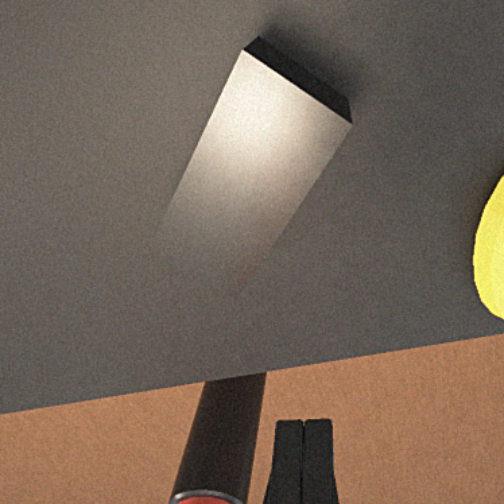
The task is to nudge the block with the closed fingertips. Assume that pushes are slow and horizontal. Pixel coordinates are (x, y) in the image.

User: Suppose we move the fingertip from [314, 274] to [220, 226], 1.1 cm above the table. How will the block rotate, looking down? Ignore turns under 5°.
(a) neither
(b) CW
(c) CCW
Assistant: b
